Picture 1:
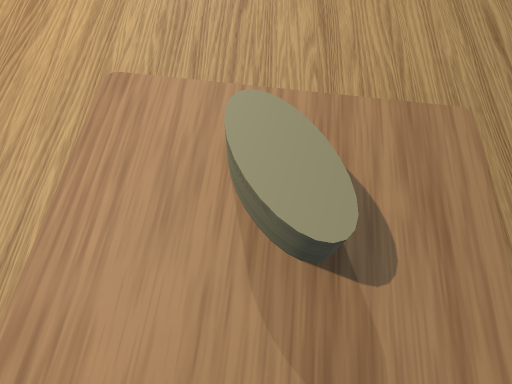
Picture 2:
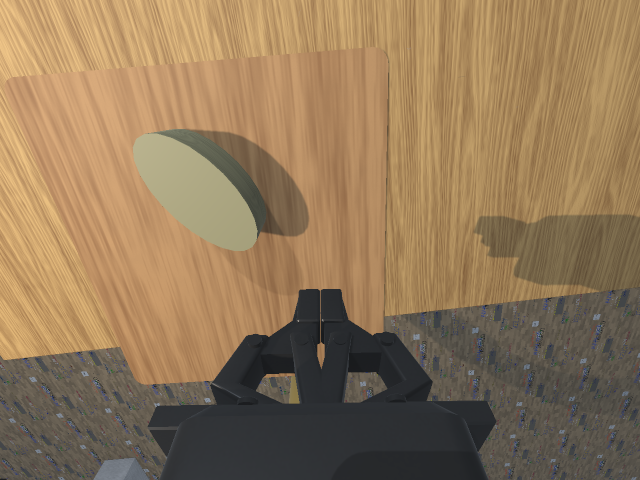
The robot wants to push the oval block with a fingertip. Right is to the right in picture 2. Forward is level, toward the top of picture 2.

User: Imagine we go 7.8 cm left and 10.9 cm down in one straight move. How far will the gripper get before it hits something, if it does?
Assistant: About 11.5 cm
